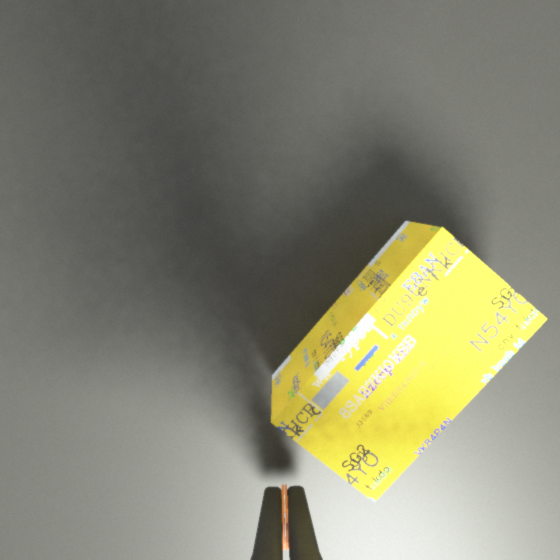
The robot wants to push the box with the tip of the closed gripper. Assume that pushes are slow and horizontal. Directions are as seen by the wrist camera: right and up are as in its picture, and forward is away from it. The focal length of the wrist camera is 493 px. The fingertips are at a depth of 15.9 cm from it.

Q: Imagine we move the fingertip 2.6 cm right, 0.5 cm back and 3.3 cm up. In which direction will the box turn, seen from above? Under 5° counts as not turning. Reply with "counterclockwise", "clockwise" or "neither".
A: counterclockwise
